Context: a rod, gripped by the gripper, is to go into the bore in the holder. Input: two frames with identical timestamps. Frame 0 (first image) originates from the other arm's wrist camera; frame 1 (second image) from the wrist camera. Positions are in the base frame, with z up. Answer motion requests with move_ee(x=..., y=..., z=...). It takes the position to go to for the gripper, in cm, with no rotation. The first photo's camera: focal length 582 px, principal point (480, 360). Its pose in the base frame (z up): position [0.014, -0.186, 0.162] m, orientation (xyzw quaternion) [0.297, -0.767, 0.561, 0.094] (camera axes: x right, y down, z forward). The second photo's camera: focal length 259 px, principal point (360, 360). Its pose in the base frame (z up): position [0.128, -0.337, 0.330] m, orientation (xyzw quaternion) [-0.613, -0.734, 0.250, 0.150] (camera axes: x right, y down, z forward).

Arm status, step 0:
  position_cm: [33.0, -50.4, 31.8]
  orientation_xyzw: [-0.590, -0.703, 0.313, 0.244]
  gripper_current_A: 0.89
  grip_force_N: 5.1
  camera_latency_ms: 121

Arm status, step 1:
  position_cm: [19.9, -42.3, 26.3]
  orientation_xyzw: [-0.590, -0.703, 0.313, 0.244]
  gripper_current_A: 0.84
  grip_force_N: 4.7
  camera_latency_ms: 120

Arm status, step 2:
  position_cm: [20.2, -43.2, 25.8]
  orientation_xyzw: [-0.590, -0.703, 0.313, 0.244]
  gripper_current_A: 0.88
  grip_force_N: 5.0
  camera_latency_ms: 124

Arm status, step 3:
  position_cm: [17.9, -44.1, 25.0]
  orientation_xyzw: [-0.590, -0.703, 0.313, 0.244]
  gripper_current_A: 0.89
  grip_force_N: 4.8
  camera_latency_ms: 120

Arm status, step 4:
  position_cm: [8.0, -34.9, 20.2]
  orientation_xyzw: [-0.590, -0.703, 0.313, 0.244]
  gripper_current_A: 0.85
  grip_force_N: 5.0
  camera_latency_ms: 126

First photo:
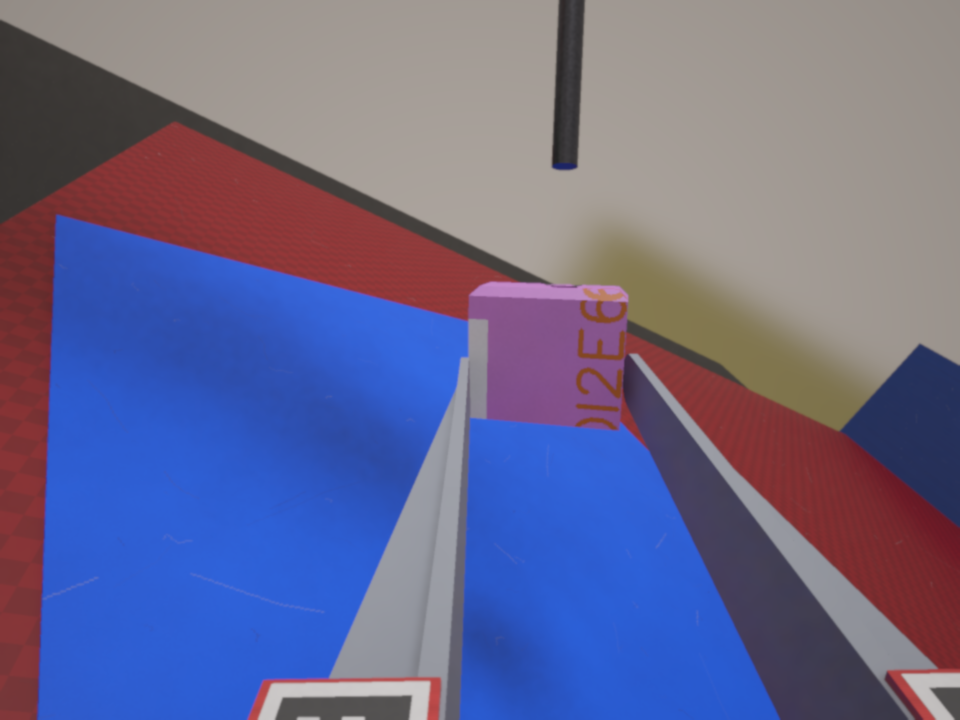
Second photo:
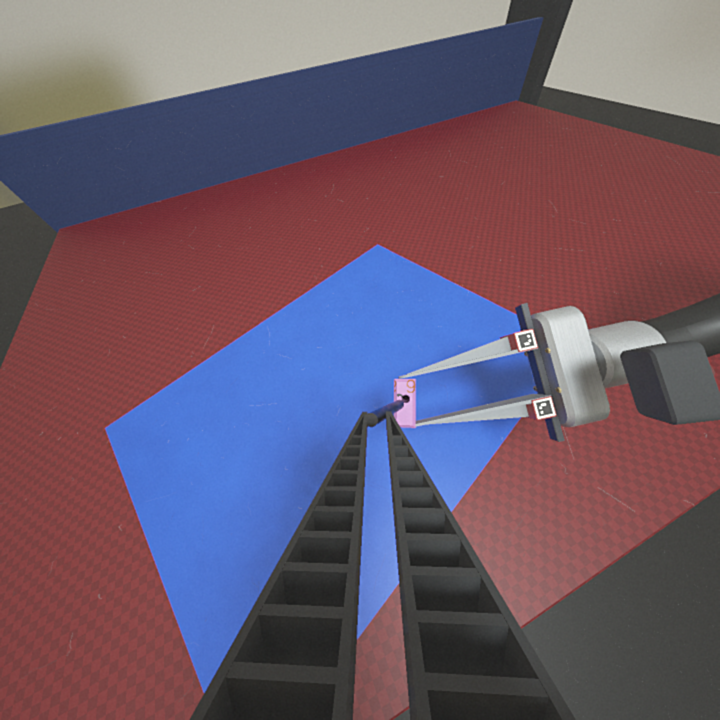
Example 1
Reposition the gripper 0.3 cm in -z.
move_ee(x=8.0, y=-34.9, z=19.9)
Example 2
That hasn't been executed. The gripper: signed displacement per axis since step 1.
[-11.9, 7.4, -6.1]
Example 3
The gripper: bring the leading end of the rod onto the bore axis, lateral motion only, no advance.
move_ee(x=7.8, y=-34.5, z=20.3)
